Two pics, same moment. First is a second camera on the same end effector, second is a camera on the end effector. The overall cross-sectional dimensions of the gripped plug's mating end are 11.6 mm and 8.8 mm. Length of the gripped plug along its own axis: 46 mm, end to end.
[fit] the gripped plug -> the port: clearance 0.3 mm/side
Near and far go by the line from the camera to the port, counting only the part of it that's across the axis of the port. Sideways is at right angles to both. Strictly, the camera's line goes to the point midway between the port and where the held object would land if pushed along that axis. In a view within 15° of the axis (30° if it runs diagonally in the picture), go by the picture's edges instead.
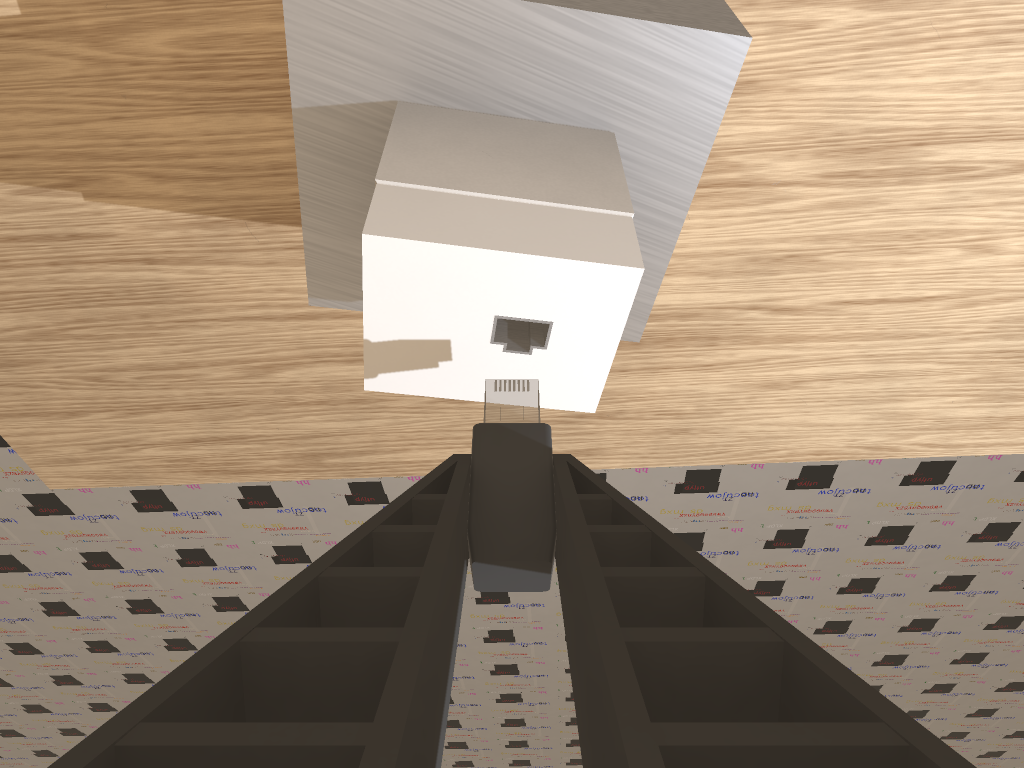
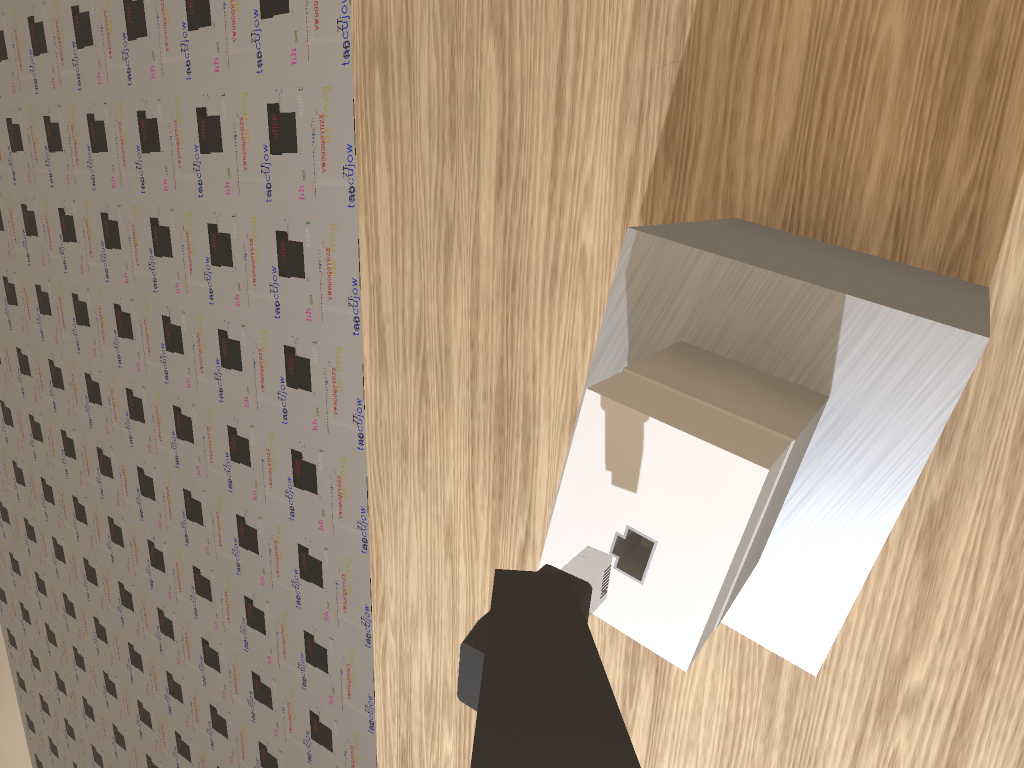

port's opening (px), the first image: [521, 332]
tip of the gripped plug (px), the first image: [512, 389]
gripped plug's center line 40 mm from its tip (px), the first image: [512, 548]
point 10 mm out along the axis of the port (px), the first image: [521, 361]
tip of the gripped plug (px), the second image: [597, 571]
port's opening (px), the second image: [634, 555]
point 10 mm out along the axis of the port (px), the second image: [617, 572]
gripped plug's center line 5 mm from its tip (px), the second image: [587, 581]
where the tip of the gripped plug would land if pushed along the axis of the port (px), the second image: [626, 543]
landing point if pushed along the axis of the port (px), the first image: [512, 341]

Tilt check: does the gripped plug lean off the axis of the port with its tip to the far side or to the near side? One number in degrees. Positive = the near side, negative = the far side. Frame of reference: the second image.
0.0

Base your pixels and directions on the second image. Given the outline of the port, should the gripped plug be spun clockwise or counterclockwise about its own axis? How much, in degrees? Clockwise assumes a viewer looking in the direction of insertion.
clockwise, 8.3°

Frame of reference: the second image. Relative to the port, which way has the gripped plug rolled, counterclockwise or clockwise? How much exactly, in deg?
counterclockwise, 8.3°

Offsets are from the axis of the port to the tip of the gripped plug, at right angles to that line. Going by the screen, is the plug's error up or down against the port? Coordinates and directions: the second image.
The error is up on the screen.

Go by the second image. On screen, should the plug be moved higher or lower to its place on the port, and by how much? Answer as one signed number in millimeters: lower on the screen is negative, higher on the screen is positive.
-3.4 mm
